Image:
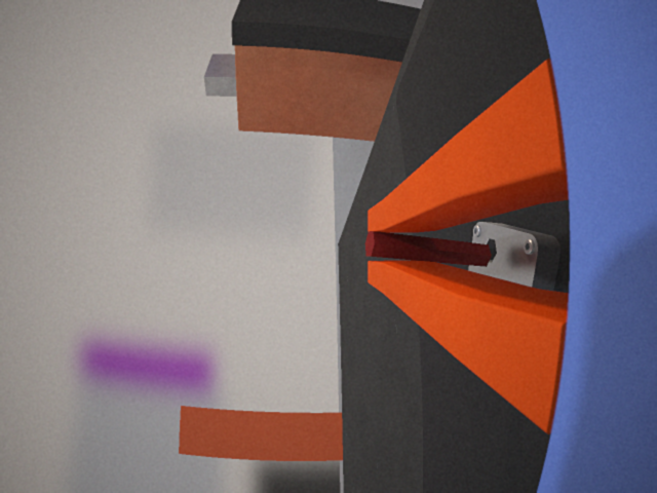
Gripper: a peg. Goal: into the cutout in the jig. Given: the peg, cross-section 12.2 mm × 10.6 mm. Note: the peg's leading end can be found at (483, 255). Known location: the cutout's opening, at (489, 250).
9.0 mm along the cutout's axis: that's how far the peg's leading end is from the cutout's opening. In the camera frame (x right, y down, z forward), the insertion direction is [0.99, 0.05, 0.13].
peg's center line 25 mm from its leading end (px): (440, 251)
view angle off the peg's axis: 54°
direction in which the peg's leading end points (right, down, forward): [0.97, 0.09, 0.21]
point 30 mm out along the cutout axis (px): (438, 247)
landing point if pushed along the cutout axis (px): (498, 256)
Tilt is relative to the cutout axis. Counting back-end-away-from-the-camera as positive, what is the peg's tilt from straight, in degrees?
-5 degrees
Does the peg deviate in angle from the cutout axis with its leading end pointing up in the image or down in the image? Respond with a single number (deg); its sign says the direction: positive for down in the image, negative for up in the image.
+2
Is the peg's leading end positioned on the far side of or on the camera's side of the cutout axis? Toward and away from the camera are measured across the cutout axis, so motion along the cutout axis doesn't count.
camera's side
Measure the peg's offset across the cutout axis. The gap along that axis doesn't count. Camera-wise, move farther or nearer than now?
Farther
